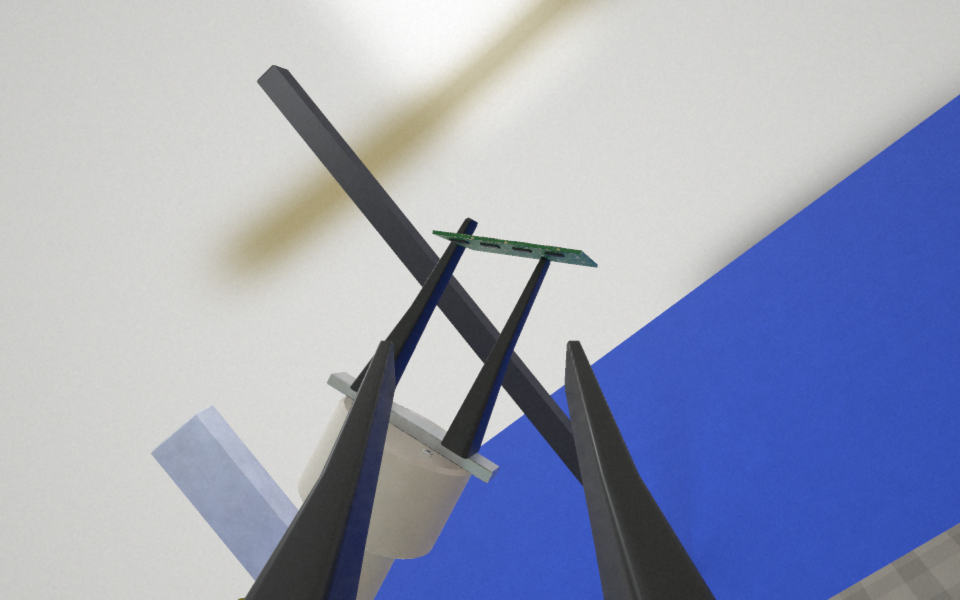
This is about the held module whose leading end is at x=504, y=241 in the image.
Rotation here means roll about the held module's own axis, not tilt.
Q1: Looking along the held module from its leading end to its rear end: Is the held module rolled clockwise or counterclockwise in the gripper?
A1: counterclockwise
